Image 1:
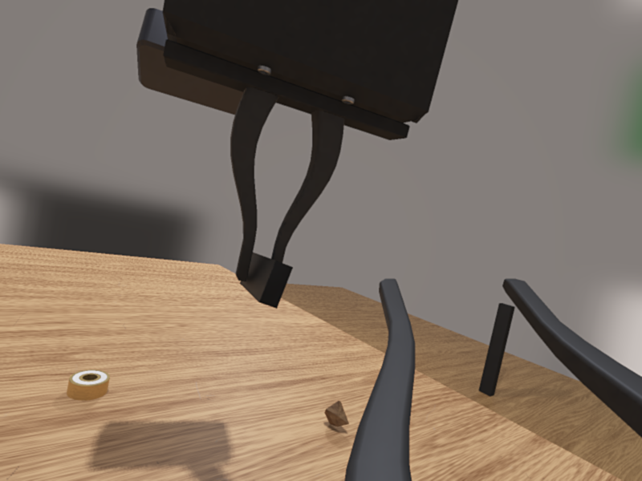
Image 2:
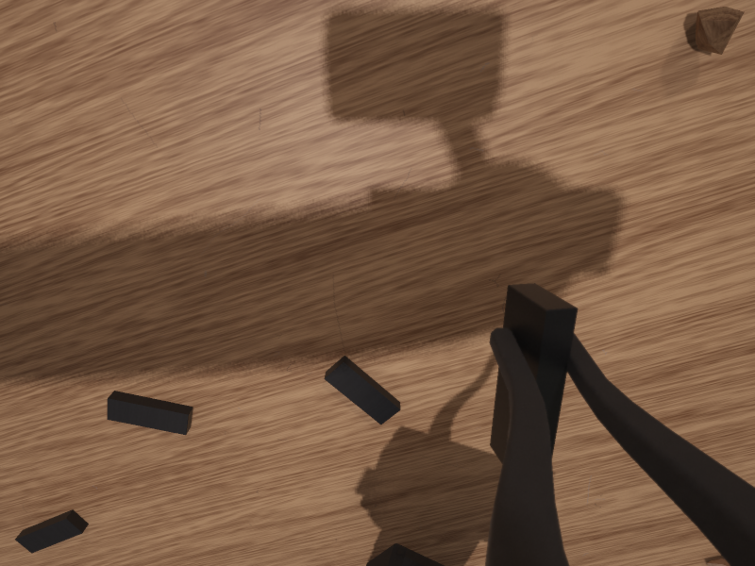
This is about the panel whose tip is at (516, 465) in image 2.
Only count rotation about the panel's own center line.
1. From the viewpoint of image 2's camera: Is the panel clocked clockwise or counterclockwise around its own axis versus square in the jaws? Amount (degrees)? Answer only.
11.5° counterclockwise
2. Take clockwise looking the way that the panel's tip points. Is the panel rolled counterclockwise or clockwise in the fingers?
counterclockwise
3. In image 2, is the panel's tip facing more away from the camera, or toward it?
away
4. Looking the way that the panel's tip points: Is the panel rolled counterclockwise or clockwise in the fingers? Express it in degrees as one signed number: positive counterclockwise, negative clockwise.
11.5
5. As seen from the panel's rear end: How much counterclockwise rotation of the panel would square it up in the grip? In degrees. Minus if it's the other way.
-11.5
